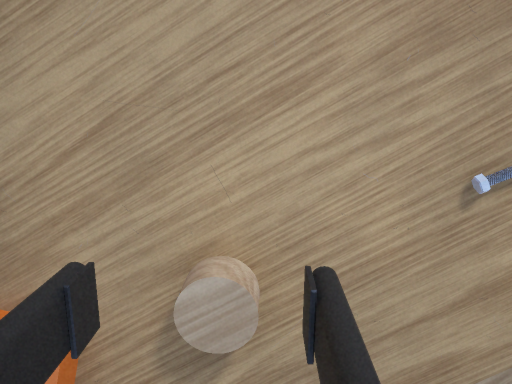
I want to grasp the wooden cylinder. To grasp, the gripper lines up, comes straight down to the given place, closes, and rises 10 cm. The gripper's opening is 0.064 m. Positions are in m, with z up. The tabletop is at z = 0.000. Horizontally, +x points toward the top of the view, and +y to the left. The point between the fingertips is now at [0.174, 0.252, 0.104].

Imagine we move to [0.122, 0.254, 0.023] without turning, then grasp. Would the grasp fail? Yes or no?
No

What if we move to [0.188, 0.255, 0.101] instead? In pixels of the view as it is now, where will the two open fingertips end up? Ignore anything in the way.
[87, 249] and [293, 252]

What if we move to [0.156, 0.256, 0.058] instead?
[136, 280] and [283, 283]

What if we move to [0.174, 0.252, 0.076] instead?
[128, 259] and [296, 262]

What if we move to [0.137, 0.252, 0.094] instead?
[118, 375] and [298, 379]

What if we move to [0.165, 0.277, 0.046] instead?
[97, 249] and [235, 252]
